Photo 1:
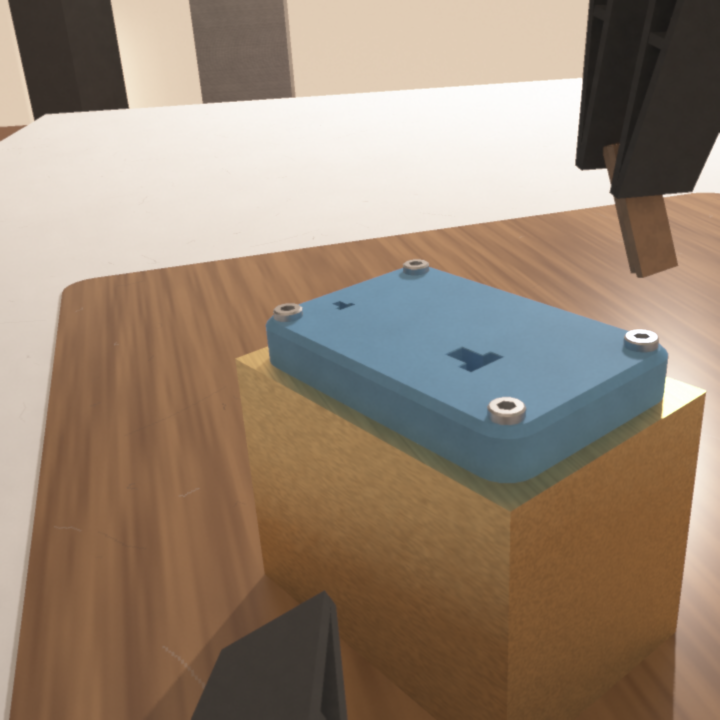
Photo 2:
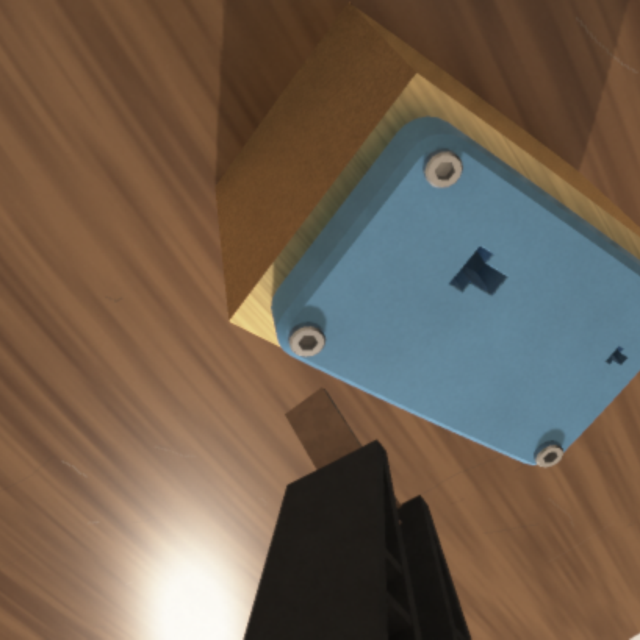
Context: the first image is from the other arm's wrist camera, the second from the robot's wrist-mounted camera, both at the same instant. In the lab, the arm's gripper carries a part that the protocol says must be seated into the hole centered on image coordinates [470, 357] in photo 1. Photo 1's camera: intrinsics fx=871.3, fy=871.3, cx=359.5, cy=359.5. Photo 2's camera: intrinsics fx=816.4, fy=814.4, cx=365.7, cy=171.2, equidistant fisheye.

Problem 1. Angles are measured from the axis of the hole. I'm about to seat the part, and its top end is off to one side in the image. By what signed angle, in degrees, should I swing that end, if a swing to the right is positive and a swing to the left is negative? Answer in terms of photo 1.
16°
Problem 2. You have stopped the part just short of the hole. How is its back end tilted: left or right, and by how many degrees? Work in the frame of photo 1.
Left, 16°
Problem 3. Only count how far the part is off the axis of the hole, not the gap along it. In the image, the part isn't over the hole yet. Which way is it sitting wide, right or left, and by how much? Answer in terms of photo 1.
Right, 32.5 mm
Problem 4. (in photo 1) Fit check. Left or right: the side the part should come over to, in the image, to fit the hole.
Left
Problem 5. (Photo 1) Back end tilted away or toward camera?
away
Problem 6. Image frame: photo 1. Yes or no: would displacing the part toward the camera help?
Yes
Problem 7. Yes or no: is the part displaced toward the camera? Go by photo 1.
No
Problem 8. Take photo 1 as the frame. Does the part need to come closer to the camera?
Yes.
